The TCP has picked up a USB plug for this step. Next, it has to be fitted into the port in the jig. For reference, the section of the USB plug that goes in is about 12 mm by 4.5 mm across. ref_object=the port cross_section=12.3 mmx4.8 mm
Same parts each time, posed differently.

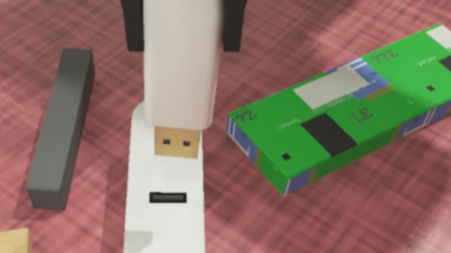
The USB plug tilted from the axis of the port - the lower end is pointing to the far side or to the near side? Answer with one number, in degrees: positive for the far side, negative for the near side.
0

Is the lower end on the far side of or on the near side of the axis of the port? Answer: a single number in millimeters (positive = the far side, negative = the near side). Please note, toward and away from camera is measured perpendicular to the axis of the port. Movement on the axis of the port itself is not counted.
-4.3

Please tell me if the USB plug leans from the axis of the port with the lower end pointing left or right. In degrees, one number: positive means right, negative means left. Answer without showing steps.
-2

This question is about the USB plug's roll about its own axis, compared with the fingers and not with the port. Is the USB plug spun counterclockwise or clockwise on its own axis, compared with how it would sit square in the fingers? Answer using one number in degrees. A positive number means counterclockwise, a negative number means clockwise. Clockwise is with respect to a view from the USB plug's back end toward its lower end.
-4

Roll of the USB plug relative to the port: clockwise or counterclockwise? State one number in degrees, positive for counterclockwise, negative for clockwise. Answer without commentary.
-4

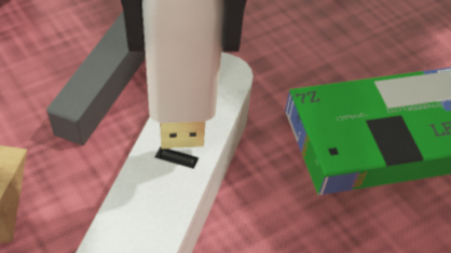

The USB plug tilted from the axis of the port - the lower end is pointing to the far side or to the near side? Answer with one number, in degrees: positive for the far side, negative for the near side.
+4

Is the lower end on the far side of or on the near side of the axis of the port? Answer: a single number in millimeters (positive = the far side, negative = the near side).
+1.7

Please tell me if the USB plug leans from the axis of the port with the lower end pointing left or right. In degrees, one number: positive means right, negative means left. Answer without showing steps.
-1

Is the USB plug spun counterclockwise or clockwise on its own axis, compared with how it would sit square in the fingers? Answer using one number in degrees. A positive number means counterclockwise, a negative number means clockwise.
+4

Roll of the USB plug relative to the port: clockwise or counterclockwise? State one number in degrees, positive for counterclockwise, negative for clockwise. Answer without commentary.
+25

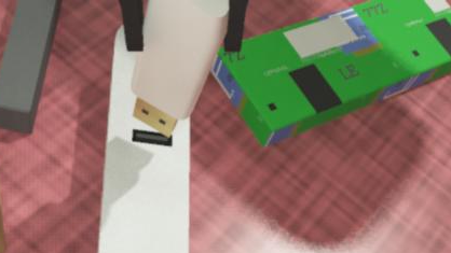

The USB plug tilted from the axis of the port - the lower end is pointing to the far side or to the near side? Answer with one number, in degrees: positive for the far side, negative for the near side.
+8

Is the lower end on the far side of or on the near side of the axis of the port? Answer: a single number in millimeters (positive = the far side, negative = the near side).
-1.4

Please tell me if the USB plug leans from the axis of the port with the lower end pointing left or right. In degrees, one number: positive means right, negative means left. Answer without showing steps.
-3

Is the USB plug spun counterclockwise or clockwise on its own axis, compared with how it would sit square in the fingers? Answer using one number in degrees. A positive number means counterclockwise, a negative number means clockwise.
-27

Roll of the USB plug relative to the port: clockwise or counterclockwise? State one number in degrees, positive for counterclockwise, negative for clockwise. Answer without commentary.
-24

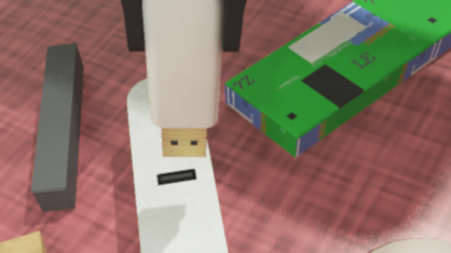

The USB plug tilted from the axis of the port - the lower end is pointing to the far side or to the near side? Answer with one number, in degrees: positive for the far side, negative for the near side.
0

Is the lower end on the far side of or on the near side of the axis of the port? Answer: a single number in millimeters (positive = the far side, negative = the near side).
-5.7

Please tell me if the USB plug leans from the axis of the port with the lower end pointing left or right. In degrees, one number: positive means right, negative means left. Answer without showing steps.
-6

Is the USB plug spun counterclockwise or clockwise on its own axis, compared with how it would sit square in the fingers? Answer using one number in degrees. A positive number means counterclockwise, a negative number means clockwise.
0

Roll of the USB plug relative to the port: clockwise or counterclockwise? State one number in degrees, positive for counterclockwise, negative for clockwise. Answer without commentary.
-6

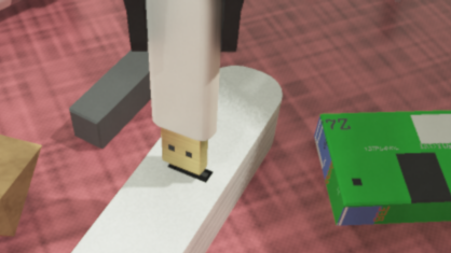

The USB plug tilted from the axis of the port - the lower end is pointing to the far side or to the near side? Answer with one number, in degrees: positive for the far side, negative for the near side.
-8

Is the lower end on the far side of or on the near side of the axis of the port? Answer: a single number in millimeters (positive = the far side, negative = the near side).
+0.1

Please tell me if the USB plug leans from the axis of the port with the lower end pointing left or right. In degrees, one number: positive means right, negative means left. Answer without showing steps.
+1

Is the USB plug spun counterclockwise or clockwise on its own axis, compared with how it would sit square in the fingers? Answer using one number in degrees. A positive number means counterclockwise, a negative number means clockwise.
-31

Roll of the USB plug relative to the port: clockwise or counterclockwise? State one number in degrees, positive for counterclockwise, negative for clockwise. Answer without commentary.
-3

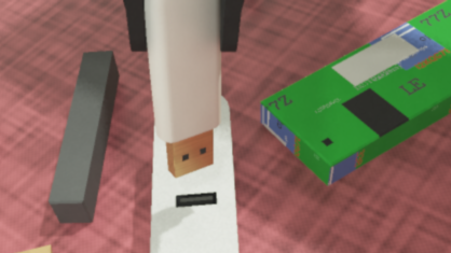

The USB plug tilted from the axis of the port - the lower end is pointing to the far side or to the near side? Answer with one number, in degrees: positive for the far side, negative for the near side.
-10

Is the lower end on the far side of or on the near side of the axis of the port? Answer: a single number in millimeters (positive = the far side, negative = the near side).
0.0

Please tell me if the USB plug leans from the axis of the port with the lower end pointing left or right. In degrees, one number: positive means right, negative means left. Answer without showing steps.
-6

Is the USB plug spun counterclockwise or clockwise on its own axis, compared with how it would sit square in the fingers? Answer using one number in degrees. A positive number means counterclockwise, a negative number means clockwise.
+29

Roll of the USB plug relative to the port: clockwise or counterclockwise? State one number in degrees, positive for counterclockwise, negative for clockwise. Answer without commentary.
+30

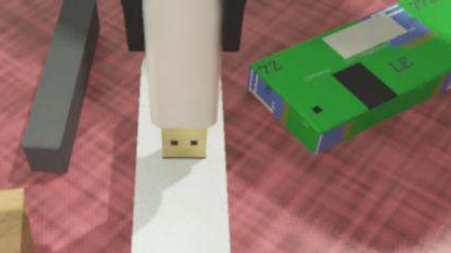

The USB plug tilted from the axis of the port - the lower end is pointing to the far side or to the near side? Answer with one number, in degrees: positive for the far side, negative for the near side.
0

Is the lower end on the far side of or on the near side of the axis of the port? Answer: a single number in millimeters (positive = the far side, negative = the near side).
0.0

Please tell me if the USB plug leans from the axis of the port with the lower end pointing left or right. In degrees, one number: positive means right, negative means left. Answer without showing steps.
0

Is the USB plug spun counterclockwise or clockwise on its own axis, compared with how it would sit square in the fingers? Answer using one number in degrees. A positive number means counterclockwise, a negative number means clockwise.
0

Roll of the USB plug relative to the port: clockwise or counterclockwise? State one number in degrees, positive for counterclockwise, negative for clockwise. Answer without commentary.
0

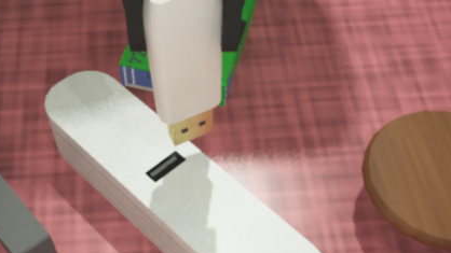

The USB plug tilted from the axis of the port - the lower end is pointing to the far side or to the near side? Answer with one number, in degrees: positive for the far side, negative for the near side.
+7

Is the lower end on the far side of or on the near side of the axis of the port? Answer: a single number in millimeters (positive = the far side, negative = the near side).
+6.3

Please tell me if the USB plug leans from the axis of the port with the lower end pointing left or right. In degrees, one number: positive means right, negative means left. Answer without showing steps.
+3

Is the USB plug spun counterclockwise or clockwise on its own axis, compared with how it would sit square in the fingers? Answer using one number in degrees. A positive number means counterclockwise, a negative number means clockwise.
+24

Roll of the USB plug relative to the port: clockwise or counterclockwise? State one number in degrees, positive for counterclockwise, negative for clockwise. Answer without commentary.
-19
